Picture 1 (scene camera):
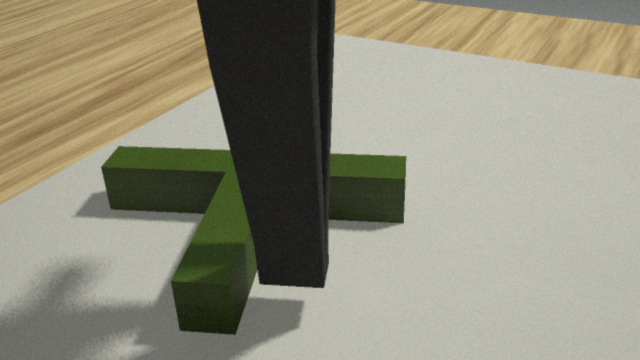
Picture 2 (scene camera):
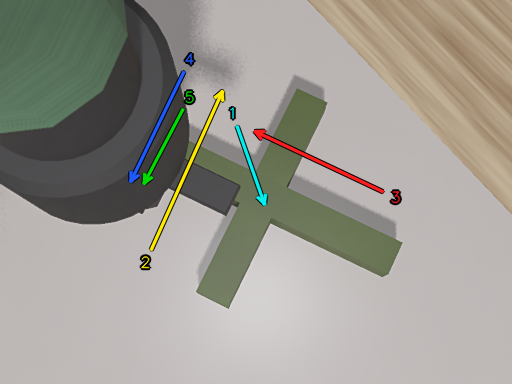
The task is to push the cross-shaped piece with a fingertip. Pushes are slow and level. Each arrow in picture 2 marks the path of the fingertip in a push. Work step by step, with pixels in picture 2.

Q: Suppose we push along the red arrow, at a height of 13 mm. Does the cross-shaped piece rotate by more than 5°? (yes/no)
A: Center of mass: [262, 198]
Path: [382, 191] to [255, 131]
Looking along the push, its line passes 31 mm right of the center of mass.
Pushing on the right turns it counterclockwise.
Answer: yes
